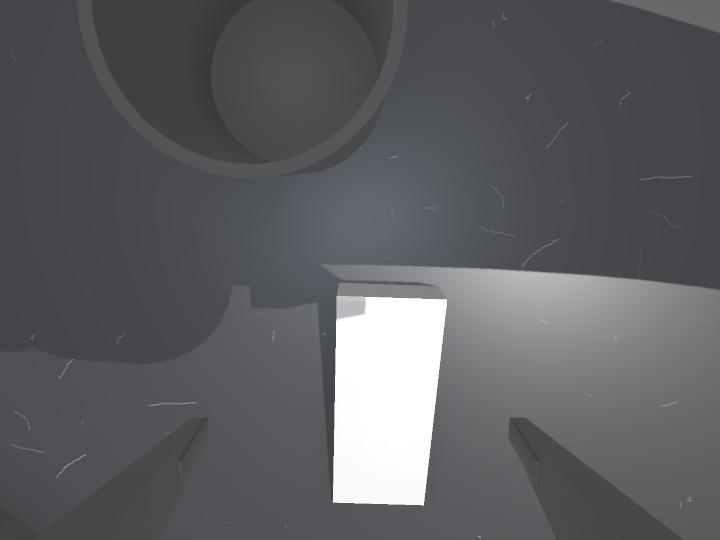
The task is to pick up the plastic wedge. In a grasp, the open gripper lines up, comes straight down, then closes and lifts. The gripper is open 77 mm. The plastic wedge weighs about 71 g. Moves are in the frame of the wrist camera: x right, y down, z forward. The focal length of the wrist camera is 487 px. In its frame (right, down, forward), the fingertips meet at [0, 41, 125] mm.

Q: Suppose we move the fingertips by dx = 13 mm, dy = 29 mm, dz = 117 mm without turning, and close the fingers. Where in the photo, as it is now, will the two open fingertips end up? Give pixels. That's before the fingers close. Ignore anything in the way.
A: [308, 410] and [463, 410]

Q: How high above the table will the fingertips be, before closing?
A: 5 mm

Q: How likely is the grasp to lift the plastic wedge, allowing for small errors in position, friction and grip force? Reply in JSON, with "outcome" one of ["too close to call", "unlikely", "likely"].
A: {"outcome": "likely"}

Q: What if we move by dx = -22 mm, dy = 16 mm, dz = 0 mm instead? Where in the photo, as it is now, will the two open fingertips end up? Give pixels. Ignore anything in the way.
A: [121, 488] and [421, 488]

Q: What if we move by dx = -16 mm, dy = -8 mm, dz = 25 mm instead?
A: [181, 376] and [432, 376]

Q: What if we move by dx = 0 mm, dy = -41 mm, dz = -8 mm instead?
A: [198, 269] and [518, 269]
